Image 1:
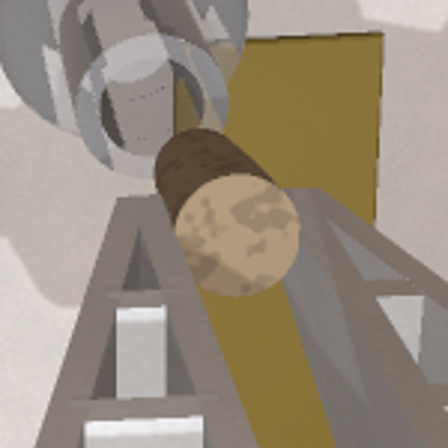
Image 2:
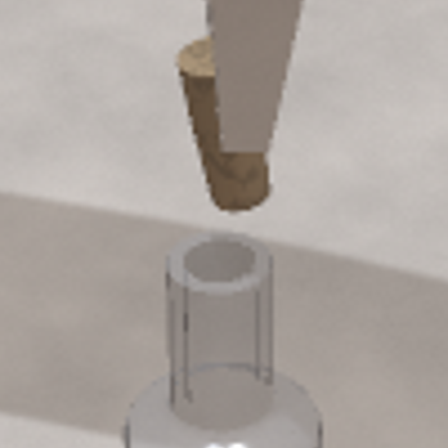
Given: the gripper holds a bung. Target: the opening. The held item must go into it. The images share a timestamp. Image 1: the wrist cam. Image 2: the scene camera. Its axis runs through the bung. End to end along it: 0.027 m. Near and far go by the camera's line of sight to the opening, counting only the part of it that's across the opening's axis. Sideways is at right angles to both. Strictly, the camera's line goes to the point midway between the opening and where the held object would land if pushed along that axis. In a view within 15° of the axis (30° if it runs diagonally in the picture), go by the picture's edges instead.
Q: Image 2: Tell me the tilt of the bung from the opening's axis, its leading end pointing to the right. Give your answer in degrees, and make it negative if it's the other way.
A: 8

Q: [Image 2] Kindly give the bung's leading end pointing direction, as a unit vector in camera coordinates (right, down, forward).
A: [0.14, 0.87, 0.47]

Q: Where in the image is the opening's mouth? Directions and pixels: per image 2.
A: x=219, y=261

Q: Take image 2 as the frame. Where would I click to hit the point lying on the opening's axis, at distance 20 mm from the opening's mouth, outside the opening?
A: x=217, y=159

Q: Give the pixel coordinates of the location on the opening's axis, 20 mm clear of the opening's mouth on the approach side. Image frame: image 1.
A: x=174, y=170

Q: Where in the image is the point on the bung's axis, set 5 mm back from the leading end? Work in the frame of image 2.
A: x=236, y=169

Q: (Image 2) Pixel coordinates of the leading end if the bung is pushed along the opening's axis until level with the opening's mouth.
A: x=241, y=246

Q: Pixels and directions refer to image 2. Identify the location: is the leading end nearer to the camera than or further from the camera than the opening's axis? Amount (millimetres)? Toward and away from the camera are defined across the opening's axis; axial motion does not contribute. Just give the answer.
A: Further, 4.2 mm

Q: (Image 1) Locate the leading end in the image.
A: x=198, y=171

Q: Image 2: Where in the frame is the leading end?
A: x=241, y=194

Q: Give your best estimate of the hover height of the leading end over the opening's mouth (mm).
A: 10.4 mm

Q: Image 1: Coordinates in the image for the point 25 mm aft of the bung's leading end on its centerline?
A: x=233, y=229

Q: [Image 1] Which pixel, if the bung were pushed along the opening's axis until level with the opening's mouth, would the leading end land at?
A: x=185, y=139

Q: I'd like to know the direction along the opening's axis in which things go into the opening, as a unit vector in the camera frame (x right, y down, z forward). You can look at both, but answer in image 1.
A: [-0.01, -0.38, 0.92]

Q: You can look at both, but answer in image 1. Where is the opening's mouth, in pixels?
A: x=151, y=107

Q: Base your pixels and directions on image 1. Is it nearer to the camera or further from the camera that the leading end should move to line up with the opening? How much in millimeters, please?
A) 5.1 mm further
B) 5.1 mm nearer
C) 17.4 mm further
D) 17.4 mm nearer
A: B
